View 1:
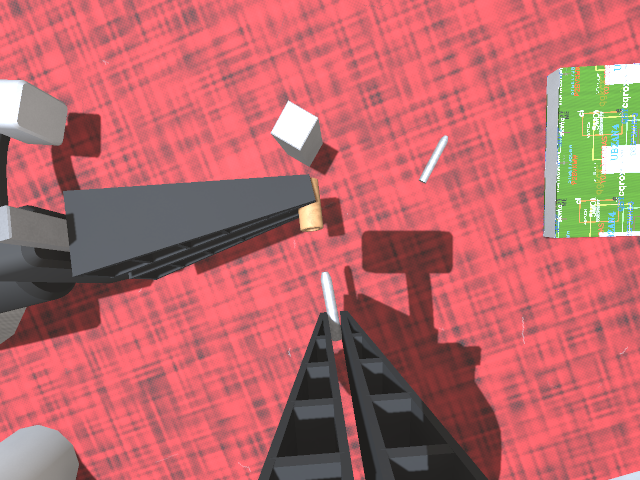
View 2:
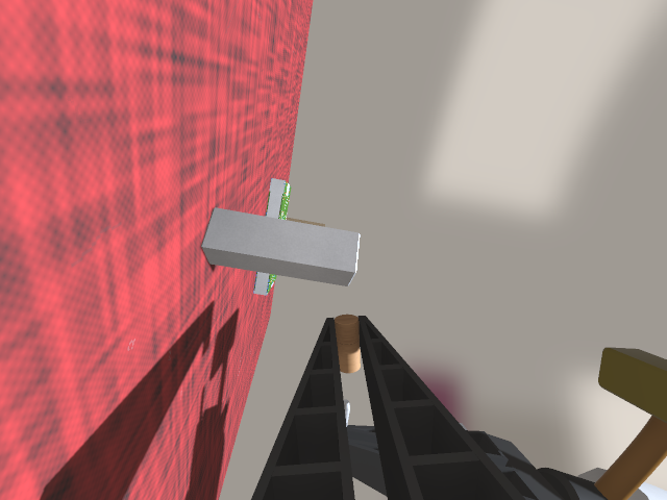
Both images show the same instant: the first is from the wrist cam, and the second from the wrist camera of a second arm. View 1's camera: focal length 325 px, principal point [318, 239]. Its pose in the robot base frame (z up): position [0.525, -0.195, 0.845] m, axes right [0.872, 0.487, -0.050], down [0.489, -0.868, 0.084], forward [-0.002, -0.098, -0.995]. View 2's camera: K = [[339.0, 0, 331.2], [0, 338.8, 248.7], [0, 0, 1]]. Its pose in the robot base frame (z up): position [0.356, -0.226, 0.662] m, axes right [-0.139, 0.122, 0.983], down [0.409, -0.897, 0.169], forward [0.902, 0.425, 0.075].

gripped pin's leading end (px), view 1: [324, 271]
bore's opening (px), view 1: [312, 229]
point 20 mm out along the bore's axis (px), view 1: [316, 271]
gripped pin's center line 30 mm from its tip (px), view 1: [336, 334]
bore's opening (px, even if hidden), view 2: [348, 367]
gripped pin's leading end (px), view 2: [346, 401]
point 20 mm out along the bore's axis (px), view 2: [350, 404]
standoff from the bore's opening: 20.6 mm
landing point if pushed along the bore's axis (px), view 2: [344, 363]
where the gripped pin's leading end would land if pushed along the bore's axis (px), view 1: [319, 229]

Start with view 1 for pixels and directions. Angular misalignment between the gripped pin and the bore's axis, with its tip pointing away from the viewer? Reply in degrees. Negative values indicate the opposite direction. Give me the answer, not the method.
-10

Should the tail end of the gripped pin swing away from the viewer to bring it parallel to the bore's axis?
no

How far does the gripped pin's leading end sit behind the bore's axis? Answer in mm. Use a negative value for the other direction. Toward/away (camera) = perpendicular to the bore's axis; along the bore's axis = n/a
+1.5

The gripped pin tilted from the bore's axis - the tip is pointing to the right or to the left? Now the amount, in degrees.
left, 4 degrees

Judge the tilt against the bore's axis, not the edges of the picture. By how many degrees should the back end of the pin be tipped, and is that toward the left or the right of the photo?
4°, toward the left.

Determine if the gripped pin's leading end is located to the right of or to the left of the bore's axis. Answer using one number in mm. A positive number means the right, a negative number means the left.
+3.7

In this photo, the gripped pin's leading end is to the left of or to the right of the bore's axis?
right

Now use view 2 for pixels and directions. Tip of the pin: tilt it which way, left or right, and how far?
11° to the left

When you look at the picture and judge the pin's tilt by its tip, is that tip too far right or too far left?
The tip is too far right.
